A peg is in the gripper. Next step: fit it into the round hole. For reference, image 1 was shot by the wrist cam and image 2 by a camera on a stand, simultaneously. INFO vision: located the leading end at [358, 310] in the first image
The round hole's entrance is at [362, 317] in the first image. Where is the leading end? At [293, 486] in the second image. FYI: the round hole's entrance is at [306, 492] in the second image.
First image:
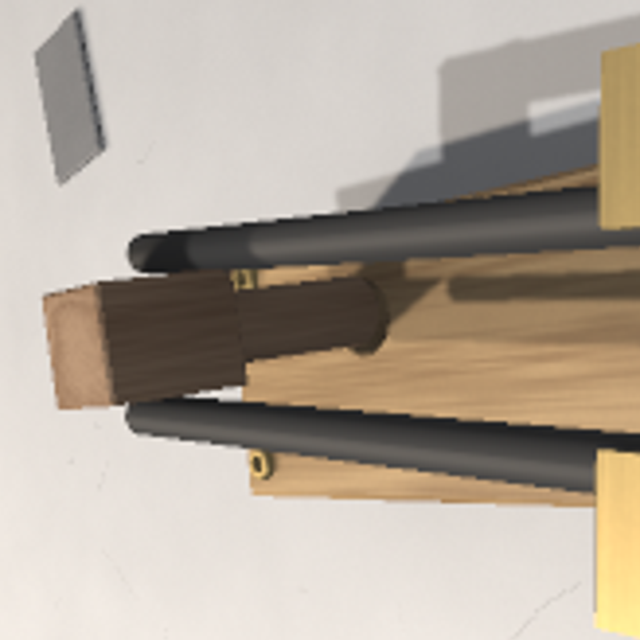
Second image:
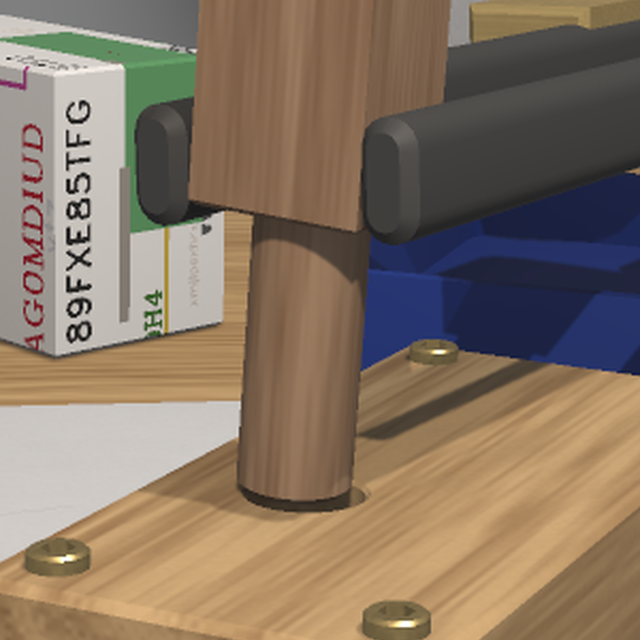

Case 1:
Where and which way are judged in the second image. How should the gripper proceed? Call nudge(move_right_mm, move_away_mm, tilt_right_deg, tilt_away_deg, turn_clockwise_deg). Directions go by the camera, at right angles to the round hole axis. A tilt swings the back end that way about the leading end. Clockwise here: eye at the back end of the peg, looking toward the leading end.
nudge(1.1, -0.3, -3, 3, 0)
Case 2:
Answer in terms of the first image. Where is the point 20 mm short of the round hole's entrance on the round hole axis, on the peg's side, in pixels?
[251, 323]
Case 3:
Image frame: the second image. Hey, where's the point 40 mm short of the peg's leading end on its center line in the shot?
[324, 48]
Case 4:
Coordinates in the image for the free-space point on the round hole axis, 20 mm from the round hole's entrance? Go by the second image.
[310, 275]
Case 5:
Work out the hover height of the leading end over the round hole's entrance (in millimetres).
0 mm
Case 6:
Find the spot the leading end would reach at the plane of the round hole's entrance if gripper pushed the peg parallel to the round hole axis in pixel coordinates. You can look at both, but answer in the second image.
[293, 491]
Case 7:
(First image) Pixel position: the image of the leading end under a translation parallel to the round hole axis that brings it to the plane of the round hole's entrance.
[360, 310]
